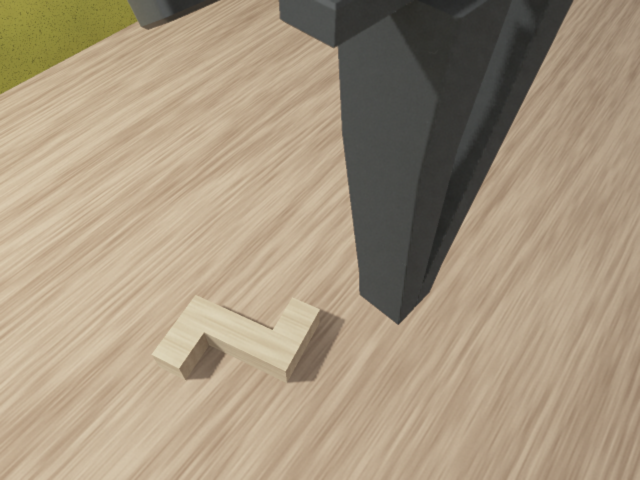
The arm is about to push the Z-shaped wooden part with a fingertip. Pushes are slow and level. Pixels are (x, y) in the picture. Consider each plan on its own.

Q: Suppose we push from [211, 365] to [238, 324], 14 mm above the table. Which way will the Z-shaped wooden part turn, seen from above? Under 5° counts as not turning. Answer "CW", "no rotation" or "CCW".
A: CW

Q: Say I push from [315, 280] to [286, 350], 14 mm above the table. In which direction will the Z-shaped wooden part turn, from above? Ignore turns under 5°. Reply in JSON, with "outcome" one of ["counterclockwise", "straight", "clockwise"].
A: {"outcome": "clockwise"}

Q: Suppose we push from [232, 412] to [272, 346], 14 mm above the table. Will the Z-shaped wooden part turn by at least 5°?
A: Yes.
